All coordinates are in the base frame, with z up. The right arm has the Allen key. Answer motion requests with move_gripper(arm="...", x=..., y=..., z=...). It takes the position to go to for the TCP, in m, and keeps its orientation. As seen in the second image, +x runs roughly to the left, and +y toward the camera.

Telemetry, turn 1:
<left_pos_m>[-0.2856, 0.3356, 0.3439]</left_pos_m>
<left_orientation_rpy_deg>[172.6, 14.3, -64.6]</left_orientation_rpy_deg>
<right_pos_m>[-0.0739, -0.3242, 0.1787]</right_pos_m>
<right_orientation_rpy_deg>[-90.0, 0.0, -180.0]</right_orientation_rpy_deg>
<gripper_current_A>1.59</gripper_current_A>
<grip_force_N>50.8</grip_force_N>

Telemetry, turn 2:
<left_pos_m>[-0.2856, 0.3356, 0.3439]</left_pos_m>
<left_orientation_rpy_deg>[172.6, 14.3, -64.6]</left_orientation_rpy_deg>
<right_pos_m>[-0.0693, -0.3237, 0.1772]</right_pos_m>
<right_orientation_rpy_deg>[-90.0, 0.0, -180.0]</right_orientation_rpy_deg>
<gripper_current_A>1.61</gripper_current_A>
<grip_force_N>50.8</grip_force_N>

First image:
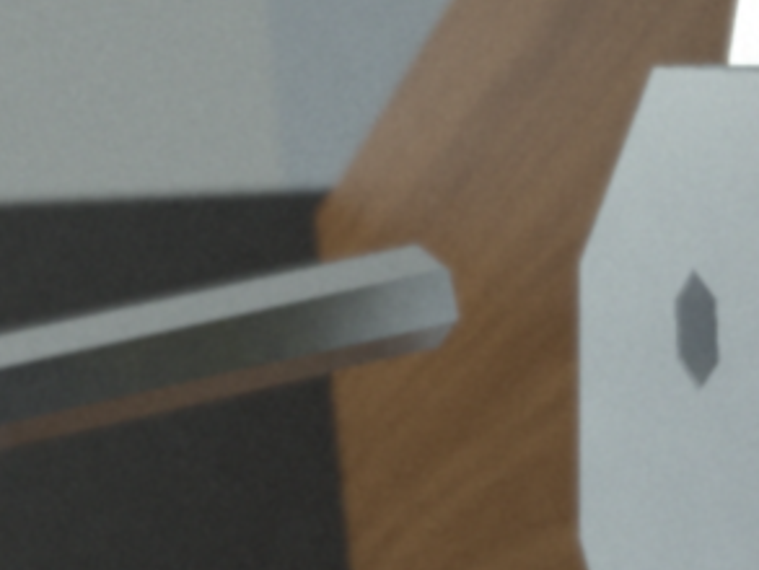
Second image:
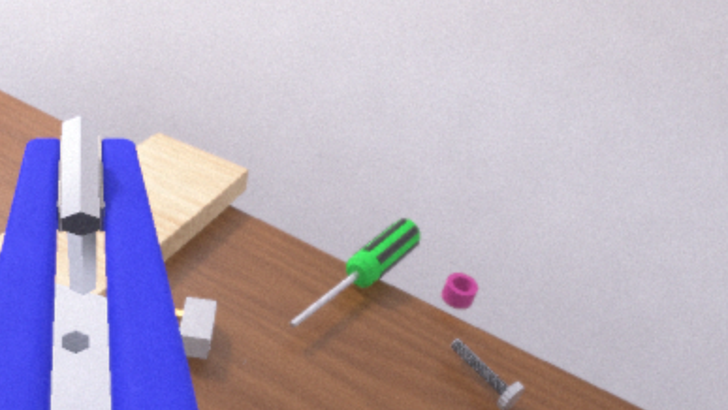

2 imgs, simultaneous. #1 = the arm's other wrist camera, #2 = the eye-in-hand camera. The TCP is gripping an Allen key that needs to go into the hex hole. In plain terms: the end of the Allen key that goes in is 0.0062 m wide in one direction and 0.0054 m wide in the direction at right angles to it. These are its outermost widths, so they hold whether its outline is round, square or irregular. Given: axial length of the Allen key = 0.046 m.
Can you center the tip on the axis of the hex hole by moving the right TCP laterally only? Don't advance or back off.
move_gripper(arm="right", x=-0.0678, y=-0.3210, z=0.1772)
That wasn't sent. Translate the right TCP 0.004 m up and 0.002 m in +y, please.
move_gripper(arm="right", x=-0.0693, y=-0.3217, z=0.1812)
